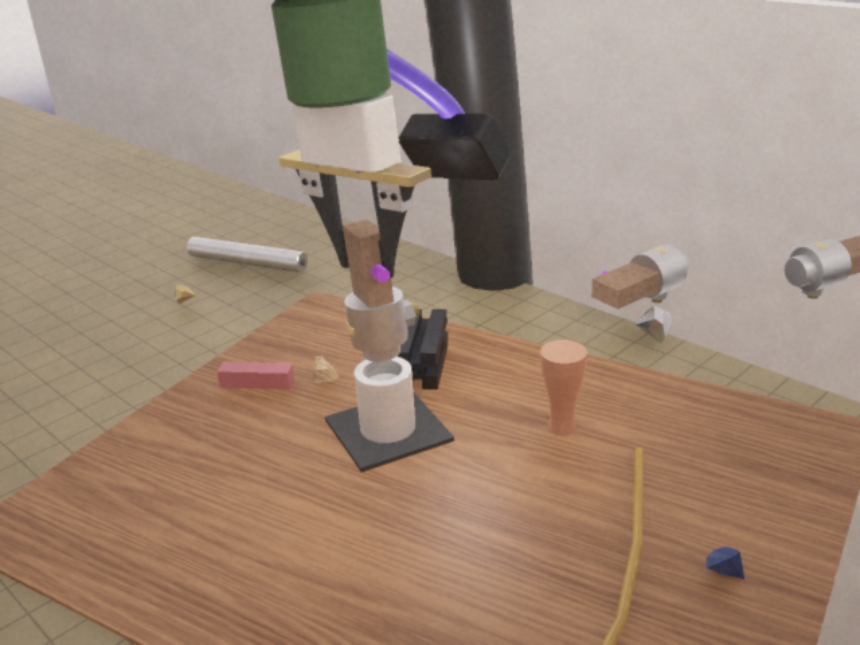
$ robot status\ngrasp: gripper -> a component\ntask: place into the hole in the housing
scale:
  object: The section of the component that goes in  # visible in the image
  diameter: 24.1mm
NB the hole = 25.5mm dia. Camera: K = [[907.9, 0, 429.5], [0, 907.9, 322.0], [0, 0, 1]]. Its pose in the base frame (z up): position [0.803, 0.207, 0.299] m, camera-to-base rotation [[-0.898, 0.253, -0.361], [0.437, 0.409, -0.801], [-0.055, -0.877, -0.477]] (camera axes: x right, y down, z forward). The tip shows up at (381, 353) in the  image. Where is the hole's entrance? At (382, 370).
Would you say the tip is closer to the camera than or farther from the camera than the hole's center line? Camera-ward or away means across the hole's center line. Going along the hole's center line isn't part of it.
farther
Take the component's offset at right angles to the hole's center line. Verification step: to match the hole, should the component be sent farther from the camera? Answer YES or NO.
NO
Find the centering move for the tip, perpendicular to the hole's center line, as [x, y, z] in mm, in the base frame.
[1.4, 2.4, 0.0]
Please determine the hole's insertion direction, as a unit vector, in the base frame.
[0.00, 0.00, -1.00]
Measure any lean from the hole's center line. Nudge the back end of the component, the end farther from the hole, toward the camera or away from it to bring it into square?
Toward the camera
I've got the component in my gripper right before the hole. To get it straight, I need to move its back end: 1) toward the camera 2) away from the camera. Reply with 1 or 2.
1
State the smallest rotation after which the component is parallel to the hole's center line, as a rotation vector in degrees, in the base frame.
[-4, -2, 0]
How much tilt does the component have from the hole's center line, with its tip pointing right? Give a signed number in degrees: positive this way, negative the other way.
3
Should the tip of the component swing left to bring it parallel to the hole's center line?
yes
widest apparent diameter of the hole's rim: 40 px
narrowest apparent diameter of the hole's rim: 21 px
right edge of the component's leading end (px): (399, 350)
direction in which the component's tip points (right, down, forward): [0.11, 0.89, 0.43]
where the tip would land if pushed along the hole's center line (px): (383, 367)
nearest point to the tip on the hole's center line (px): (381, 355)
